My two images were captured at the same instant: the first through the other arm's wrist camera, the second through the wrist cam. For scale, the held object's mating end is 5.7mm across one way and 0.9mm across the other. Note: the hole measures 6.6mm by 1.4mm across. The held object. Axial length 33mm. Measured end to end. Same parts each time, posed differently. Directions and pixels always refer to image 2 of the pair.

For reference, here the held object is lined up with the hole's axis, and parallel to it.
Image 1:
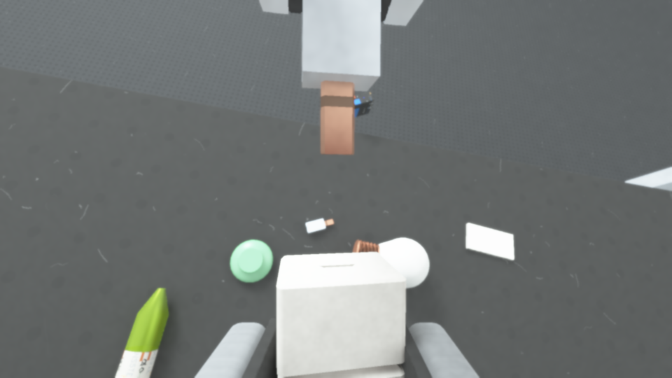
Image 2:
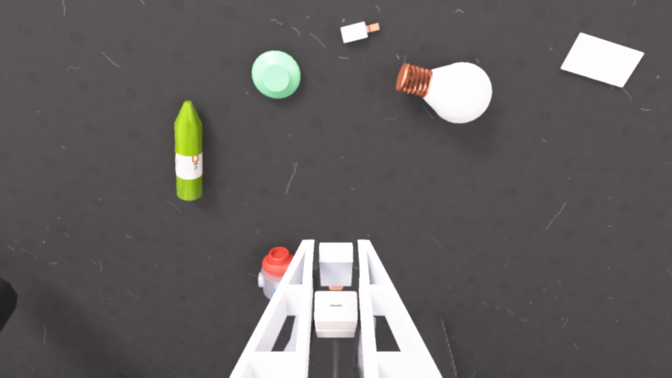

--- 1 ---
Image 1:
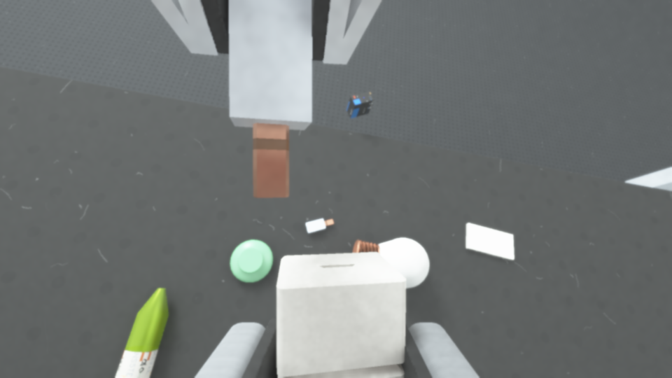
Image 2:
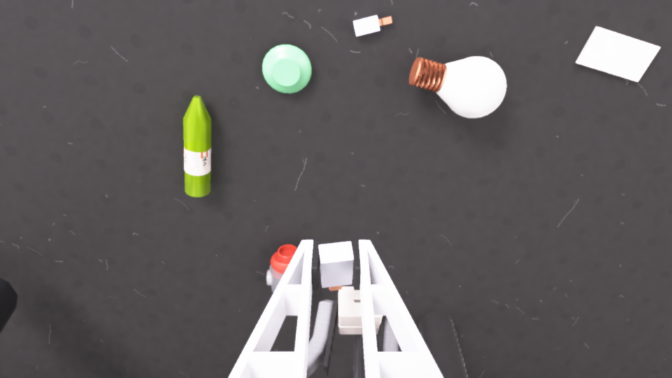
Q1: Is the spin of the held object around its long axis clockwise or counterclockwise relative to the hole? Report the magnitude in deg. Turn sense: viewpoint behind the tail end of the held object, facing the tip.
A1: Counterclockwise, 7°
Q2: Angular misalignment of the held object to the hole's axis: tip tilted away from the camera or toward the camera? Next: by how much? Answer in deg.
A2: 0°
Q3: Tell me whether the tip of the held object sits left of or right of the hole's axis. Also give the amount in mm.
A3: Left, 10.9 mm
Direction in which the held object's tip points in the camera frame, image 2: [0.00, 0.58, 0.81]

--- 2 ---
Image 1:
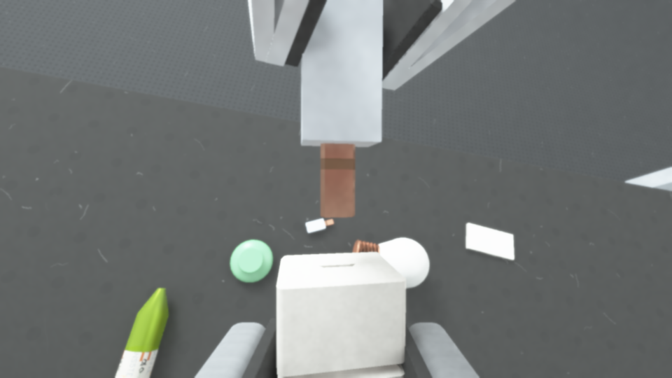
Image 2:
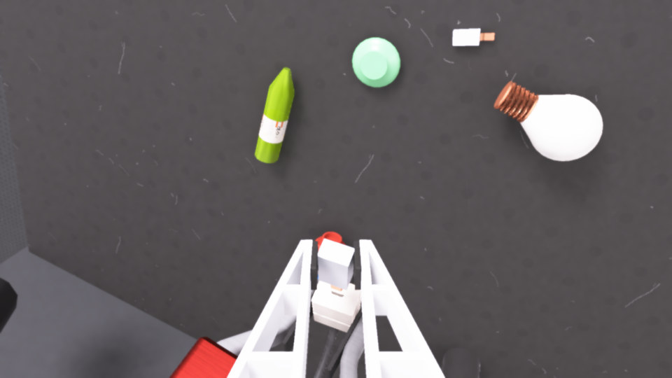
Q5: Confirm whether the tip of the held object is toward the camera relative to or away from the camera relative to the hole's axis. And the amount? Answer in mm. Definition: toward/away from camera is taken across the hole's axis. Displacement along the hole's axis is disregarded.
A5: Toward, 1.2 mm
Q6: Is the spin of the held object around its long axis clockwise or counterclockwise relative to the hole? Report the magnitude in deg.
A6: 0°
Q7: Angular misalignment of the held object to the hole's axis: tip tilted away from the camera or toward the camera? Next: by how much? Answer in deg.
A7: 0°
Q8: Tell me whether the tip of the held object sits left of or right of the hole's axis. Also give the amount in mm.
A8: Left, 0.6 mm
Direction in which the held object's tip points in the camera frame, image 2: [0.00, 0.58, 0.81]

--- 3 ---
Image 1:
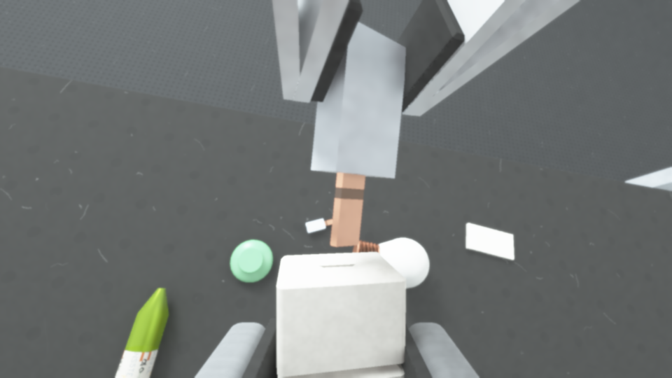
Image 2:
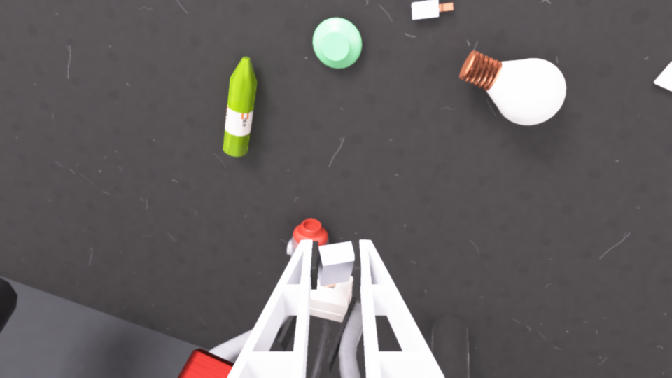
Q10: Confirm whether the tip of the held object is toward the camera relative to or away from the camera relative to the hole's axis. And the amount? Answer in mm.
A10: Toward, 1.2 mm
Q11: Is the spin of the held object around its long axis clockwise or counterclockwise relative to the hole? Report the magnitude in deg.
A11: Counterclockwise, 25°
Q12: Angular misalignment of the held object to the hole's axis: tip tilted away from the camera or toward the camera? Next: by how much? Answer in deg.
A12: Away, 1°
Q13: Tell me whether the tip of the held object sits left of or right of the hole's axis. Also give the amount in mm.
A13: Right, 1.0 mm
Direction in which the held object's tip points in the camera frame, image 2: [-0.08, 0.53, 0.84]

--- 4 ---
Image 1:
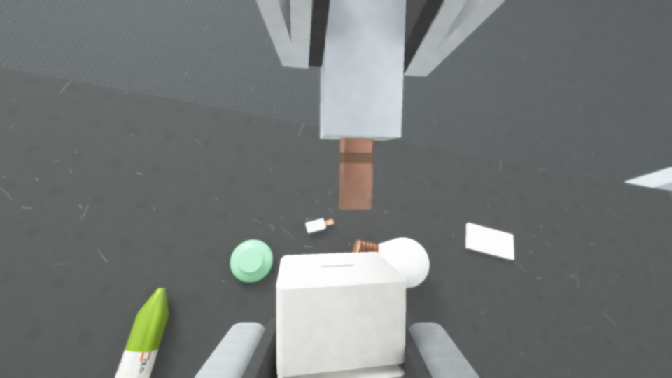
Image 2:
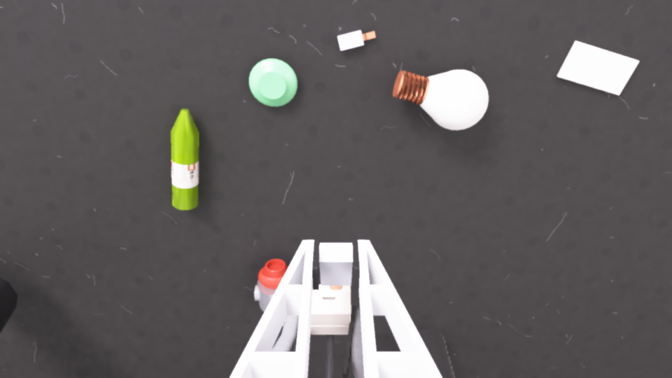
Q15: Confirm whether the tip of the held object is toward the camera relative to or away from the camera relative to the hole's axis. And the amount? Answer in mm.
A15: Toward, 0.4 mm
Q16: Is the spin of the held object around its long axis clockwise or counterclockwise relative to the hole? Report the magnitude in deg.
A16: 0°
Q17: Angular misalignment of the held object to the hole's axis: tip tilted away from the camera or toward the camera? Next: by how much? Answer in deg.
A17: Away, 3°
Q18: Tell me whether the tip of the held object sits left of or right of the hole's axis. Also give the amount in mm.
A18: Right, 3.1 mm
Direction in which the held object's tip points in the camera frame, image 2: [0.00, 0.58, 0.81]
